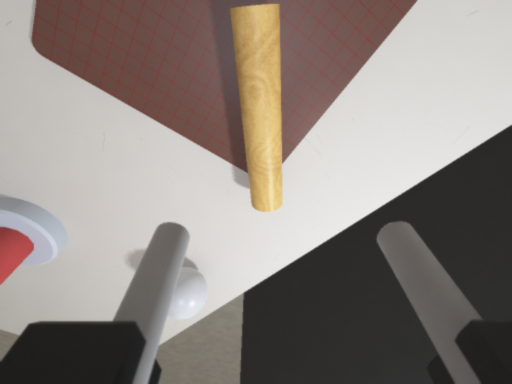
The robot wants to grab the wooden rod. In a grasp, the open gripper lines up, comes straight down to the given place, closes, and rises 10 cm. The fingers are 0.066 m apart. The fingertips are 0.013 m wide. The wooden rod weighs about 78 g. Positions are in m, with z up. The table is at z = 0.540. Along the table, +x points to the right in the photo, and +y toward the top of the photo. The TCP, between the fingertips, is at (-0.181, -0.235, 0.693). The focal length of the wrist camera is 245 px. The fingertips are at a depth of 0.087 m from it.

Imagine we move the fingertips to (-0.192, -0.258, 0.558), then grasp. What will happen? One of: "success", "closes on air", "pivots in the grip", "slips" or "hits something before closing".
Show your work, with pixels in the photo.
Open fingertips: (215, 141) and (292, 140)
Their height above the table: 0.018 m
Way in: clear.
The fingers overlap it by 0.014 m from their tips.
Width at the pads: 0.031 m
Once gripped, the pads press on it about 15° from head-on.
Weight: about 78 g
Center of mass: (262, 126), 0.013 m horizontally from the middle of where it's gripped
The pads can hold that.
Answer: success
